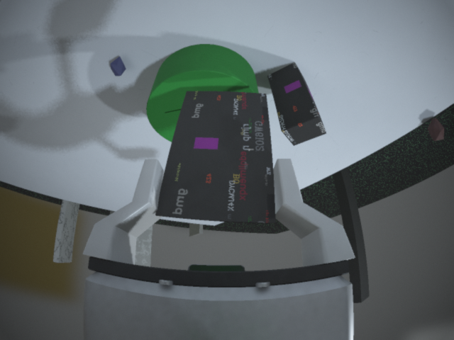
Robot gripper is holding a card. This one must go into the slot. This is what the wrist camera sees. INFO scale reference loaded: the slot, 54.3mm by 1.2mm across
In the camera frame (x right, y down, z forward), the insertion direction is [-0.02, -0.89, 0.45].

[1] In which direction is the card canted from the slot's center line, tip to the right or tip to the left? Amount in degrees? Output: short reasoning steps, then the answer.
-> Tip at (226, 91)
50 mm back along its center line: (220, 152)
If it were straight, that would be at (228, 154)
The difference has a component of 8.4 px to the left
At about 1.92 px/mm, that's 8.4 / 1.92 = 4.4 mm
Its rear end leans asin(4.4 / 50) = 5° that way, so its tip points to the right
So: Right, 5°
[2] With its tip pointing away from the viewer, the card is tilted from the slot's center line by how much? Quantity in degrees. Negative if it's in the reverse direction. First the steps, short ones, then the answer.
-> If it were straight, the card would be seen about 41° from end-on
It's seen about 38° from end-on
Its rear end leans 41 - 38 = 3° toward the viewer, so its tip points away from the viewer
So: +3
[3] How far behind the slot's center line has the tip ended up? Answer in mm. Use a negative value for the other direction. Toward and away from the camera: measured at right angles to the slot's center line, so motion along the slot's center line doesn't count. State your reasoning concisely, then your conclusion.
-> Tip at (226, 91), slot at (195, 106)
Gap along the axis ≈ 9.9 mm
Pushed straight in, it lands at (225, 82)
Its miss has a component of 24.8 px toward the viewer
Scale that way ≈ 0.98 px/mm
Offset = 24.8 / 0.98 = 25.3 mm
So: -25.3
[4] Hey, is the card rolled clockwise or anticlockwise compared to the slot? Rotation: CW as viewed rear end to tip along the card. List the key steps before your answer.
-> Across its tip, its midline runs from (188, 91) to (264, 93)
Matched to the slot, that would run from (190, 96) to (264, 88)
So it's rolled about 10° clockwise
So: Clockwise
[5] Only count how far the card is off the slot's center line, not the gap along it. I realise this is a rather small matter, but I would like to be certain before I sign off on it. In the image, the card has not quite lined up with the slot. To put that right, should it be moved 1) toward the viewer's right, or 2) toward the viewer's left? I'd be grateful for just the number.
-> 2
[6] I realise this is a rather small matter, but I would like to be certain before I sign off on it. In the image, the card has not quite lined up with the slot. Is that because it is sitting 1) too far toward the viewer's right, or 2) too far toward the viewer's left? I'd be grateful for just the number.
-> 1
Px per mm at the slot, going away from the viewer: 0.9
